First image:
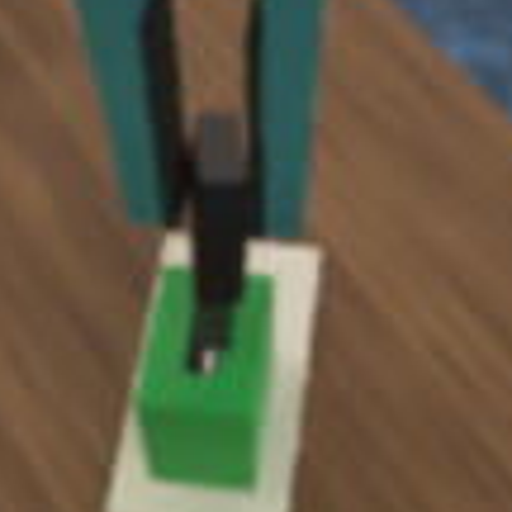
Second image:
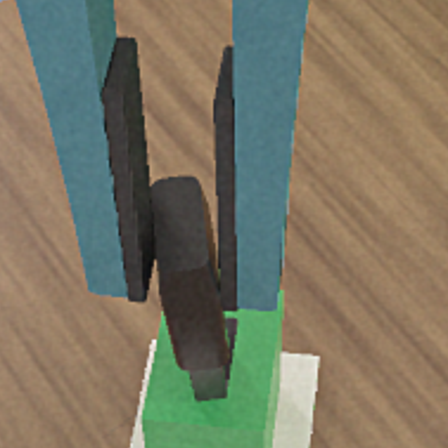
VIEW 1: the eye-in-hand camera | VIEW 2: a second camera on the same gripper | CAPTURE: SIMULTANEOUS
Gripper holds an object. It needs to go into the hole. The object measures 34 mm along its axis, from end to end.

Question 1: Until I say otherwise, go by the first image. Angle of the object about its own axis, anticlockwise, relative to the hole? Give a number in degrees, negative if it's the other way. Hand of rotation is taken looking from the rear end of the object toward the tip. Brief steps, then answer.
Across its tip, its midline runs from (198, 320) to (228, 319)
Matched to the hole, that would run from (198, 317) to (228, 321)
So it's rolled about 13° anticlockwise
So: 13
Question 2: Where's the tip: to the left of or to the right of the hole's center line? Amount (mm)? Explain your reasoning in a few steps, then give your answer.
Tip at (213, 319), hole at (206, 336)
Gap along the axis ≈ 0.9 mm
Pushed straight in, it lands at (213, 323)
Its miss has a component of 8.3 px to the right
Scale that way ≈ 6.85 px/mm
Offset = 8.3 / 6.85 = 1.2 mm
So: 1.2 mm right
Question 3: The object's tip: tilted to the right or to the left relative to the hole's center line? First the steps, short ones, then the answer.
Tip at (213, 319)
30 mm back along its center line: (219, 169)
If it were straight, that would be at (202, 187)
The difference has a component of 18.2 px to the right
At about 7.98 px/mm, that's 18.2 / 7.98 = 2.3 mm
Its rear end leans asin(2.3 / 30) = 4° that way, so its tip points to the left
So: Left
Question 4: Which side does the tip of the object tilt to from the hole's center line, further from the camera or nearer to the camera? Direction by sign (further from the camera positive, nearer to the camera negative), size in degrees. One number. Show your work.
If it were straight, the object would be seen about 33° from end-on
It's seen about 39° from end-on
Its rear end leans 39 - 33 = 6° further from the camera, so its tip points nearer to the camera
So: -6
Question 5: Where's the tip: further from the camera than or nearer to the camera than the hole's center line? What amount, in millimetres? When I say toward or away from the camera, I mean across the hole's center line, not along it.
2.3 mm further
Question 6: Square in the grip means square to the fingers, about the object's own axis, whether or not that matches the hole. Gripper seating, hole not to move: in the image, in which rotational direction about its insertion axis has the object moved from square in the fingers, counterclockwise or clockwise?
Counterclockwise
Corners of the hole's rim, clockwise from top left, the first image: (195, 299), (230, 302), (217, 376), (181, 372)
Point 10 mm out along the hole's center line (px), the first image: (203, 298)
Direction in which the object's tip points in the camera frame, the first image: [-0.06, 0.64, 0.77]
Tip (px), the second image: (207, 362)
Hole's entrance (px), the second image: (214, 352)
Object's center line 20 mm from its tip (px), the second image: (192, 286)
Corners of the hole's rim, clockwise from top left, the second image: (202, 314), (239, 318), (227, 391), (189, 387)
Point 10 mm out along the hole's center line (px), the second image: (213, 309)
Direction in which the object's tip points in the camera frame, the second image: [0.07, 0.46, 0.89]
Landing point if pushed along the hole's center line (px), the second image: (207, 366)
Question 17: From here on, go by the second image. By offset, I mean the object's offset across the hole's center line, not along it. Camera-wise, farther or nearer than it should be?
Nearer
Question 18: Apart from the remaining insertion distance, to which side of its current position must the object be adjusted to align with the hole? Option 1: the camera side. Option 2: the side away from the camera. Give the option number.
2
